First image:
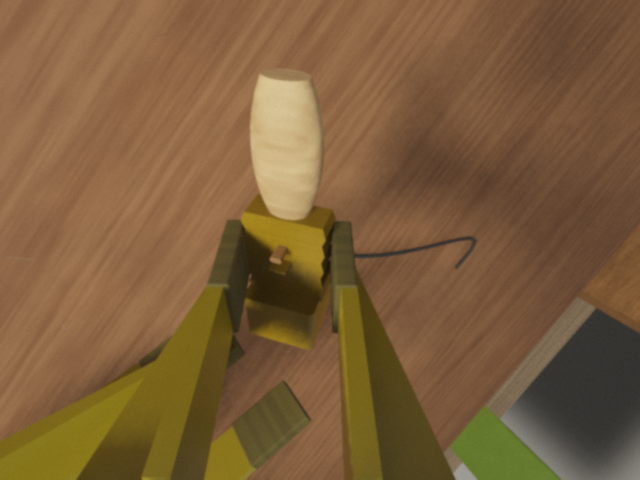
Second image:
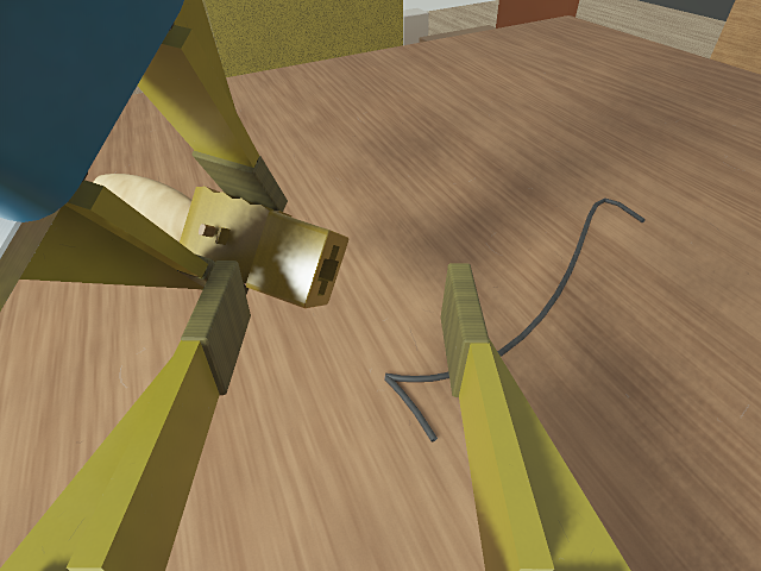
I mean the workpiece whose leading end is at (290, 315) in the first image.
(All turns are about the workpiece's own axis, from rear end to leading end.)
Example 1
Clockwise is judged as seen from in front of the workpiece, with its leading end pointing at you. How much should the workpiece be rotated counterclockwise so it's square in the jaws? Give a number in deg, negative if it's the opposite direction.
-17
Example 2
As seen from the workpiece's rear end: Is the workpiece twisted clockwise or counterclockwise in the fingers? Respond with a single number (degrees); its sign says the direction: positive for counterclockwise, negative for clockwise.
-17
